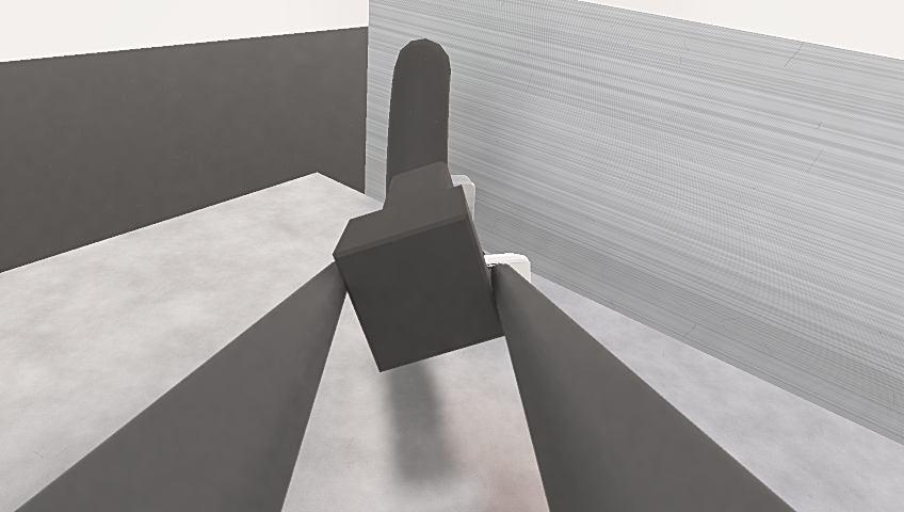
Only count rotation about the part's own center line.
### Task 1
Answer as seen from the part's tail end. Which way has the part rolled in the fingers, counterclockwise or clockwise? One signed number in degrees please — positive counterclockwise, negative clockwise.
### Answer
+19

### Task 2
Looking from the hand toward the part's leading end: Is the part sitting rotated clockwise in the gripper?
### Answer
No
